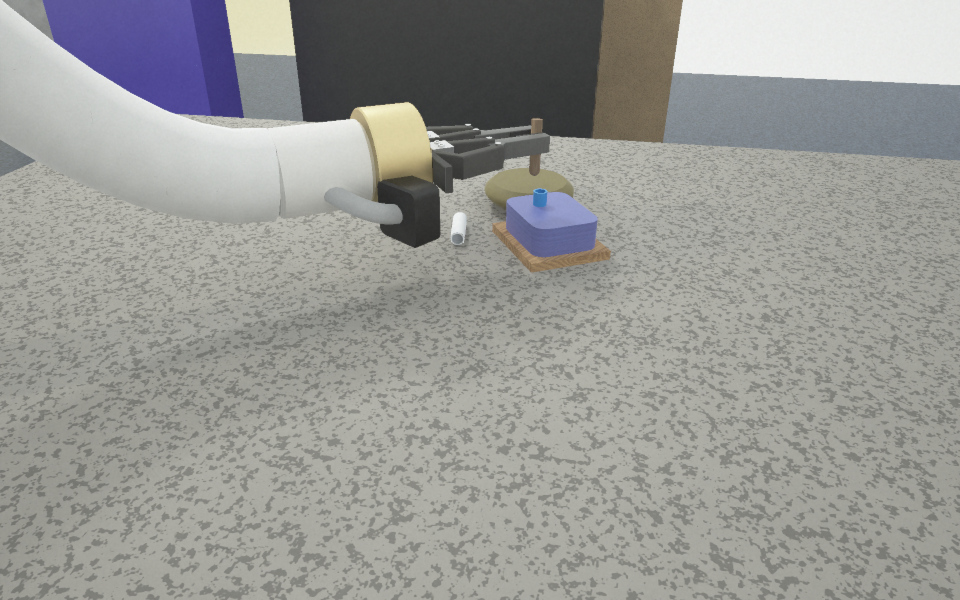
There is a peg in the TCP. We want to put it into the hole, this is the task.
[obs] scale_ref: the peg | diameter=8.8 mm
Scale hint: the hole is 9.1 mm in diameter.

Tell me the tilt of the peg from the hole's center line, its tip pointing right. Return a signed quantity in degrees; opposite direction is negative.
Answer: 0
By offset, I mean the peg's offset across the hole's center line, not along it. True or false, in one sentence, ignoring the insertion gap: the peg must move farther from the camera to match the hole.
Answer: True, it must move farther from the camera.
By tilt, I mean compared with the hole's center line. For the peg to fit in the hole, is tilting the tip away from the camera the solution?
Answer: Yes
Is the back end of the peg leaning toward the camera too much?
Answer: No
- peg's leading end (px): x=534, y=175
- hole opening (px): x=540, y=191
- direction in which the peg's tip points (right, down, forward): [-0.02, 0.92, 0.39]
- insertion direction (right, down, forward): [-0.01, 0.87, 0.50]
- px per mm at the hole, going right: 1.2
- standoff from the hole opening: 16 mm
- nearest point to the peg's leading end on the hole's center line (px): x=541, y=172
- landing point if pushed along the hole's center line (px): x=533, y=194
